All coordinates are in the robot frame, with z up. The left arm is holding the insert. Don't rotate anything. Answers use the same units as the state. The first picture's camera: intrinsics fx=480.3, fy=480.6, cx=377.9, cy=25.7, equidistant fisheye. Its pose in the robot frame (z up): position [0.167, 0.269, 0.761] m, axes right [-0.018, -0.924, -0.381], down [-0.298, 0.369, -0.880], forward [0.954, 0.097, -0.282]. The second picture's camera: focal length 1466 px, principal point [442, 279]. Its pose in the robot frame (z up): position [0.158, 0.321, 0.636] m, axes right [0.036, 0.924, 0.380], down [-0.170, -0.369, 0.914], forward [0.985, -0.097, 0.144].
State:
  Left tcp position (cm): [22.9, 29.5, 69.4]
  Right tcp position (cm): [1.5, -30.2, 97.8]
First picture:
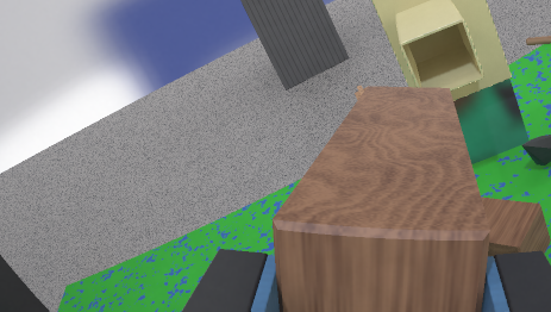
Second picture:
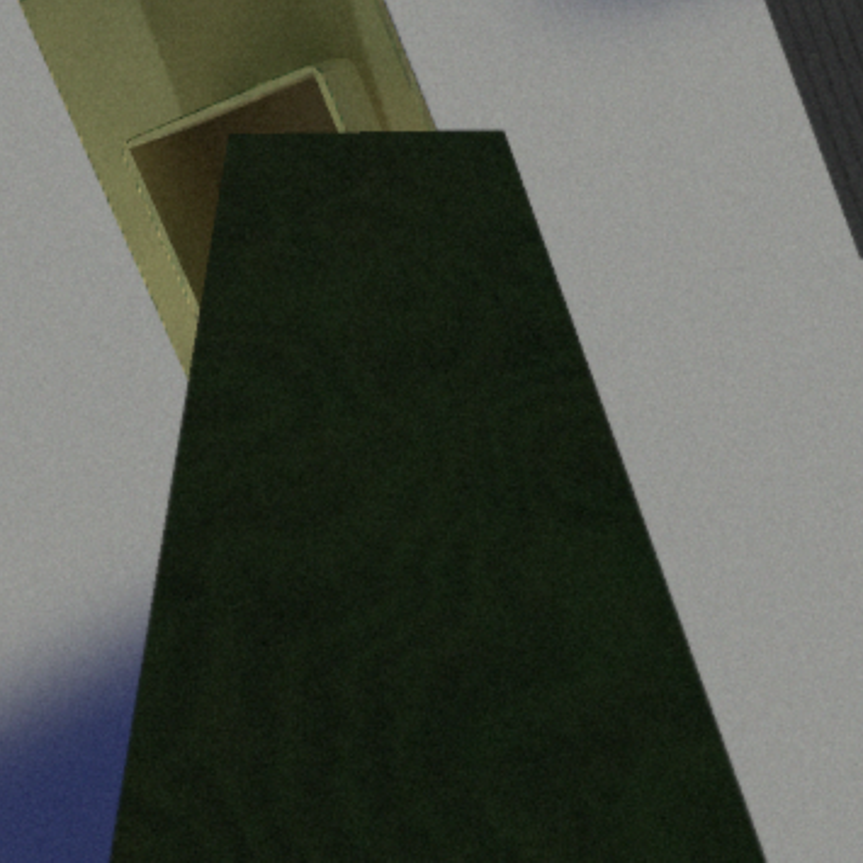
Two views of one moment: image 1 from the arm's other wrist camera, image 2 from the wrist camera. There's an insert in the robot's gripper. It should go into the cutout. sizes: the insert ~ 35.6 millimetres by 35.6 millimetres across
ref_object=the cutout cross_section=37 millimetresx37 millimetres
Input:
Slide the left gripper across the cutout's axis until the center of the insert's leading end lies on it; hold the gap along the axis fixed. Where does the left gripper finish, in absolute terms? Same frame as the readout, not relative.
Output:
[22.9, 27.0, 68.6]
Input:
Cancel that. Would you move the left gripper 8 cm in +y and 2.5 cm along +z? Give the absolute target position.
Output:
[22.9, 37.5, 71.9]
